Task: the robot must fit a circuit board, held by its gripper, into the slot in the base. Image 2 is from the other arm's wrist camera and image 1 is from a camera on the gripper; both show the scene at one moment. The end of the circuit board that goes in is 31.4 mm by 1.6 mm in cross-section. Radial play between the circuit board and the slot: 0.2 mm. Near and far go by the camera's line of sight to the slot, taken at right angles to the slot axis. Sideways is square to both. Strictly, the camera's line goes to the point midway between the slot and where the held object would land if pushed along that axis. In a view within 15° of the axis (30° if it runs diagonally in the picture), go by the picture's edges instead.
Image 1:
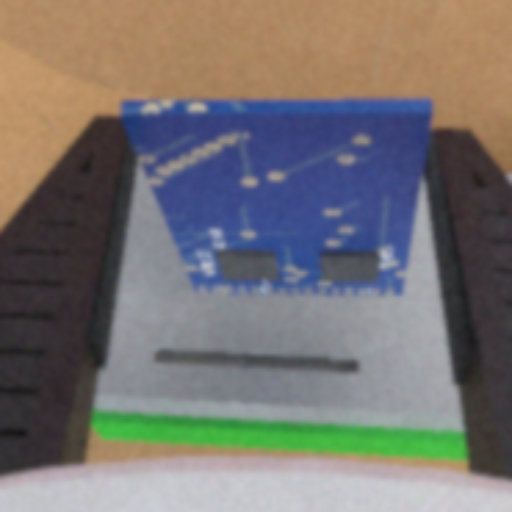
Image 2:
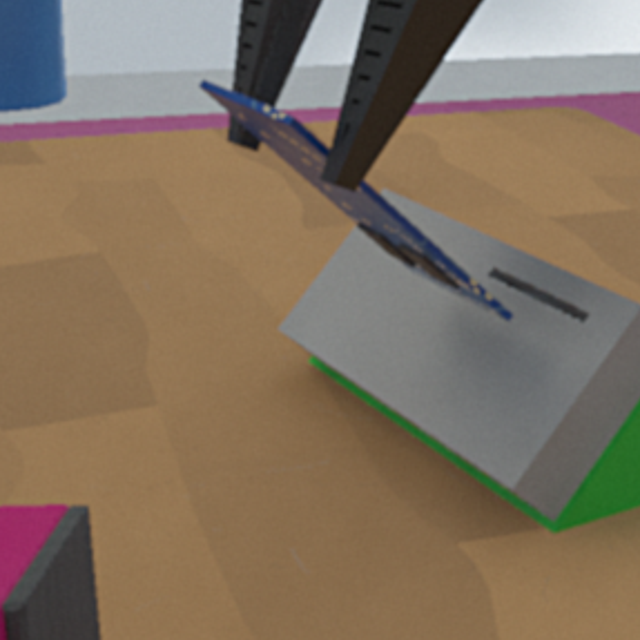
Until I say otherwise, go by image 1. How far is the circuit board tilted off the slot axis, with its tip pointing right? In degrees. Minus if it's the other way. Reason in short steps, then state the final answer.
Tip at (298, 290)
50 mm back along its center line: (280, 153)
If it were straight, that would be at (306, 155)
The difference has a component of 26.3 px left
At about 9.1 px/mm, that's 26.3 / 9.1 = 2.9 mm
Its back end leans asin(2.9 / 50) = 3° that way, so its tip points right
Answer: 3
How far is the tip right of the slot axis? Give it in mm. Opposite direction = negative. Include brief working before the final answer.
Tip at (298, 290), slot at (255, 360)
Gap along the axis ≈ 9.7 mm
Pushed straight in, it lands at (296, 308)
Its miss has a component of 42.2 px right
Scale that way ≈ 6.29 px/mm
Offset = 42.2 / 6.29 = 6.7 mm
Answer: 6.7
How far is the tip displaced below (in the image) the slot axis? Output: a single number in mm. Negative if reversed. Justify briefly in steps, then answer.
Tip at (298, 290), slot at (255, 360)
Gap along the axis ≈ 9.7 mm
Pushed straight in, it lands at (296, 308)
Its miss has a component of 51.6 px up in the image
Scale that way ≈ 6.34 px/mm
Offset = 51.6 / 6.34 = 8.1 mm
Answer: -8.1
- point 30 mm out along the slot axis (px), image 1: (251, 306)
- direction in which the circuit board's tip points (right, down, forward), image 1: [0.10, 0.51, 0.85]
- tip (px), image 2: (461, 293)
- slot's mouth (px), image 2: (536, 293)
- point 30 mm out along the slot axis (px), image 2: (439, 204)
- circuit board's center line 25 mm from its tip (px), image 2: (381, 222)
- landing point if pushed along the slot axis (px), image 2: (492, 319)
